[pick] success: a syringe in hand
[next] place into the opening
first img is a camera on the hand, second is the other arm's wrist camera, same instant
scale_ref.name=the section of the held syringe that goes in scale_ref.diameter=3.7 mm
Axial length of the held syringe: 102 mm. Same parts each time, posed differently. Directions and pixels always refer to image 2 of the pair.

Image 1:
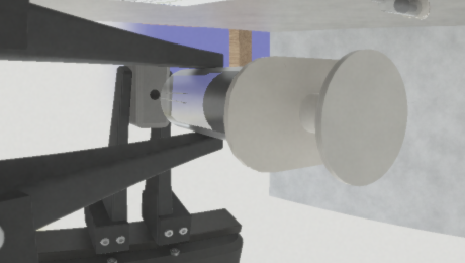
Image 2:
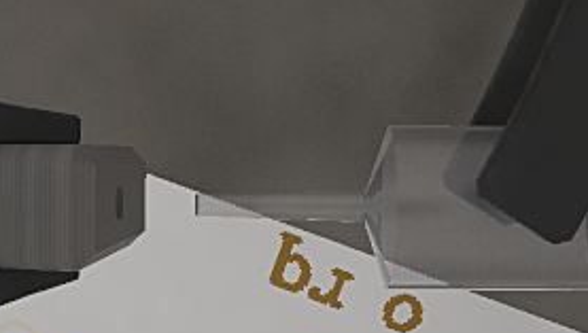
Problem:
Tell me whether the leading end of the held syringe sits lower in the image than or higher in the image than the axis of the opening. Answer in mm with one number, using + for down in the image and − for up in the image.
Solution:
0

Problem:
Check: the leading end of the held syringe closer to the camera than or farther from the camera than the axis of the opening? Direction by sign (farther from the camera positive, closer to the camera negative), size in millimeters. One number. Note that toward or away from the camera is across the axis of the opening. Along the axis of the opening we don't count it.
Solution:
0
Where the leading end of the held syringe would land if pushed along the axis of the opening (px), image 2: x=119, y=202

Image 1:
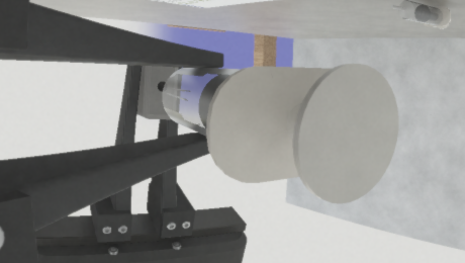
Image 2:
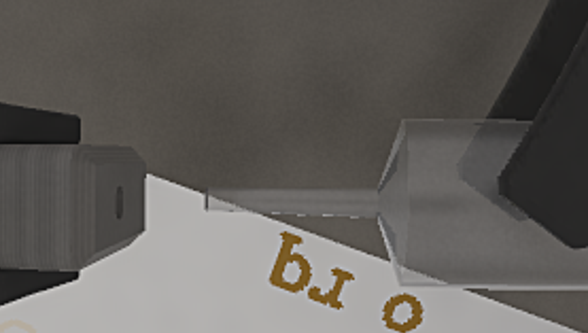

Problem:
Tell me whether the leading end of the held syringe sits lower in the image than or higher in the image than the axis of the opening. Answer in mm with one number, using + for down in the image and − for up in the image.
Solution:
-1

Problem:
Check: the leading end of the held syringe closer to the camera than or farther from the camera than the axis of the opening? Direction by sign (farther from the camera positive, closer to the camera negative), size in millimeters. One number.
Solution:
-2
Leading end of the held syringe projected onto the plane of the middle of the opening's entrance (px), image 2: x=116, y=197
